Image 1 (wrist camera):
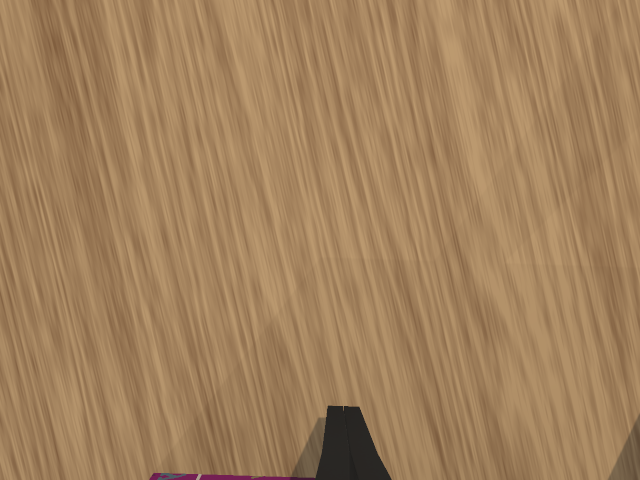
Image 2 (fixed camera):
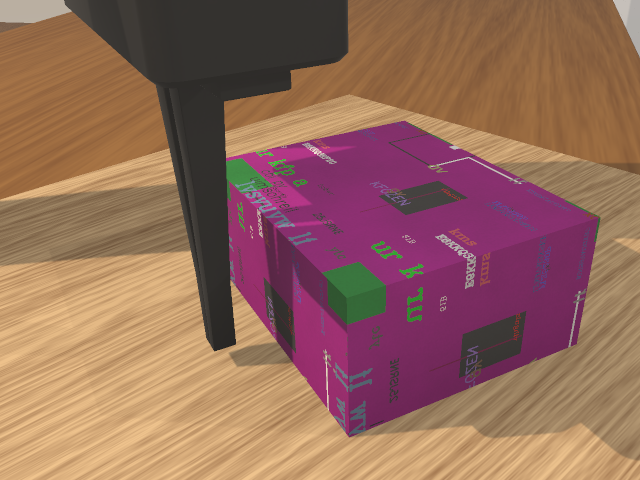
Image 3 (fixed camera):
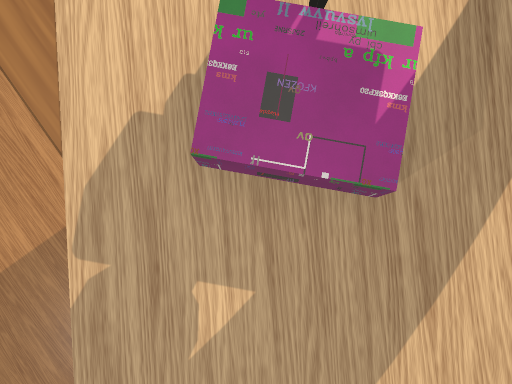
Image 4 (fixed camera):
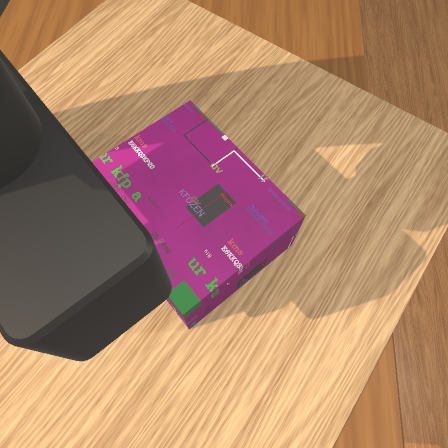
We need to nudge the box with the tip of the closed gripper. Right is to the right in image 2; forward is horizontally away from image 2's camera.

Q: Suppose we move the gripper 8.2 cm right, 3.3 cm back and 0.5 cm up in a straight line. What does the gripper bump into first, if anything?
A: The box
